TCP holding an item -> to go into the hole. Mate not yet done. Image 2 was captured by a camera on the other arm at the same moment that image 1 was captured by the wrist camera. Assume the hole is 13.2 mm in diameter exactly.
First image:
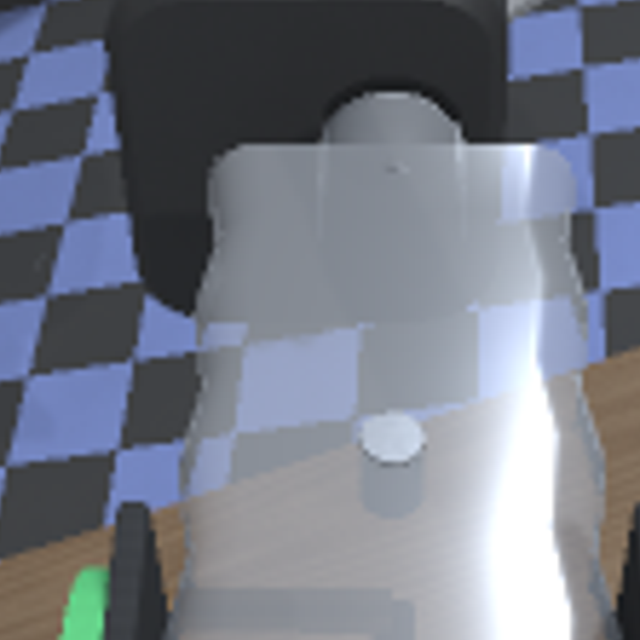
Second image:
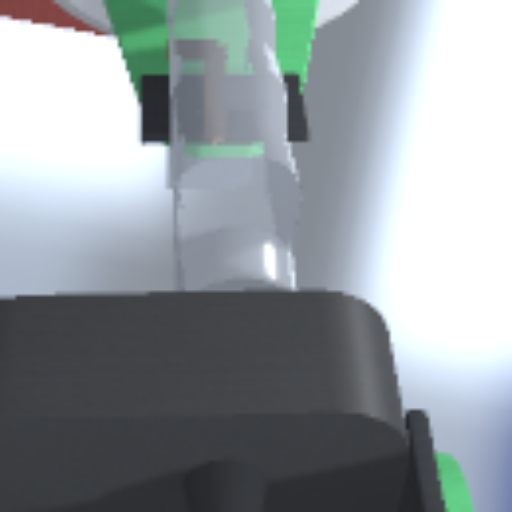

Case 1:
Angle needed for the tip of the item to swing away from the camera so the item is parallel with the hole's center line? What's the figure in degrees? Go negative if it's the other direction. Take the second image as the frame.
0.0

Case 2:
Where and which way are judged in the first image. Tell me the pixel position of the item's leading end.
x=391, y=145

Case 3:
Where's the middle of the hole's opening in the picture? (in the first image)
x=391, y=134

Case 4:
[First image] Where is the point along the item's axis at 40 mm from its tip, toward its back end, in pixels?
x=392, y=514

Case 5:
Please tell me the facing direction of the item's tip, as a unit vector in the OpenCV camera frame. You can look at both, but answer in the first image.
[-0.03, -0.74, 0.67]

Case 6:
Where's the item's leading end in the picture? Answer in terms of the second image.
x=238, y=318

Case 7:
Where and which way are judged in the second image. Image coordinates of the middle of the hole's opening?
x=217, y=351

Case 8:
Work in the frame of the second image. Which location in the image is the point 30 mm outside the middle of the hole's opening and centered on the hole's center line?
x=206, y=157

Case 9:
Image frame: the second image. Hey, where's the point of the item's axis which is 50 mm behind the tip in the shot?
x=217, y=40

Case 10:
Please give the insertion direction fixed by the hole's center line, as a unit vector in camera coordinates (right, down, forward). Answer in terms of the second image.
[0.03, 0.74, -0.67]

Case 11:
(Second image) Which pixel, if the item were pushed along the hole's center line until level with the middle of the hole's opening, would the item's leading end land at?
x=240, y=350

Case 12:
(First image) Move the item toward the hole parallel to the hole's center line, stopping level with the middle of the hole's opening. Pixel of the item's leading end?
x=391, y=114
